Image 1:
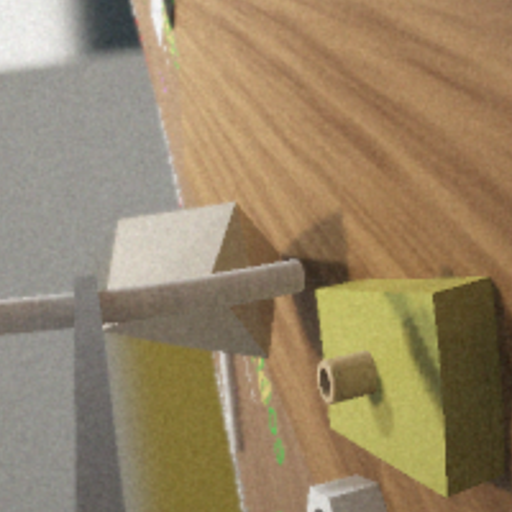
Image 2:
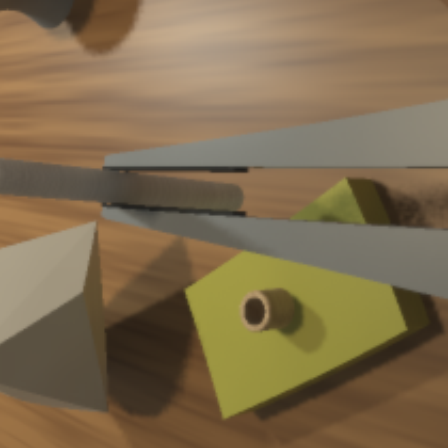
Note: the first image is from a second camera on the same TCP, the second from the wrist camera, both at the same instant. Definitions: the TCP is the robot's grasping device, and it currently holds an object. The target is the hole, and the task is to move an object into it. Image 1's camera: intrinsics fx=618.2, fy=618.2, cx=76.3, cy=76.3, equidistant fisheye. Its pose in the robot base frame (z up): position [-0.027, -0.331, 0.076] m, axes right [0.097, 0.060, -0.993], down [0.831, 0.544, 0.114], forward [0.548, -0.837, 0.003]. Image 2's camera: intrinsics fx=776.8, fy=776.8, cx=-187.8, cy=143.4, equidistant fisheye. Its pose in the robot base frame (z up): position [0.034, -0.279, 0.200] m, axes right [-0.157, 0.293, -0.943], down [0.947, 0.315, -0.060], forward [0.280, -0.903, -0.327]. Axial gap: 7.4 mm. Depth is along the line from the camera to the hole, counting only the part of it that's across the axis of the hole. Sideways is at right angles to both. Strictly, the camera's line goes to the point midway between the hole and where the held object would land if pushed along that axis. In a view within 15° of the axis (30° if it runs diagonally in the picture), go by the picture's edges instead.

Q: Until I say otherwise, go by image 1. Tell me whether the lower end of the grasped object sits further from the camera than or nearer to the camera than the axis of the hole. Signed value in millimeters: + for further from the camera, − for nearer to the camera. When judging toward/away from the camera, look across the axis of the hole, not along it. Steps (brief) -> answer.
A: Image 1: leading end at [298, 275], hole at [324, 382]
Image 2: leading end at [232, 197], hole at [254, 311]
Let g be the gap along the axis, d the offset away from image 1's camera, and s the offset downward in image 1
s ≈ -26.1 mm
In image 1 it looks 1.2 mm out along the axis: 0.95 g + 0.32 d + 0.03 s = 1.2
In image 2 it looks 2.6 mm out along the axis: 0.62 g + 0.7 d - 0.36 s = 2.6
Solving: g = 7.6 mm, d = -16.5 mm
=> -16.5

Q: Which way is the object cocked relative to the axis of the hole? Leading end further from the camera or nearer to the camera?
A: further

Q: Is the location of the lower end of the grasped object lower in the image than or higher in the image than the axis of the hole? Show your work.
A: Leading end at [298, 275], hole at [324, 382]
Gap along the axis ≈ 7.4 mm
Pushed straight in, it lands at [328, 269]
Its miss has a component of 109.9 px toward the top of the picture
Scale that way ≈ 4.21 px/mm
Offset = 109.9 / 4.21 = 26.1 mm
=> higher
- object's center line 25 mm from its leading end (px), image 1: [188, 295]
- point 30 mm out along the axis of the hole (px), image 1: [203, 407]
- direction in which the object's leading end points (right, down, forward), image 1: [0.99, -0.09, 0.07]
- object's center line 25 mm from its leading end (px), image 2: [175, 192]
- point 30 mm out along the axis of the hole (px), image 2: [181, 320]
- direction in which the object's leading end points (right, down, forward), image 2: [0.92, 0.10, 0.38]
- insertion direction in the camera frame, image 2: [0.94, 0.06, 0.33]
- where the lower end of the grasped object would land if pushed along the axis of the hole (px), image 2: [249, 198]
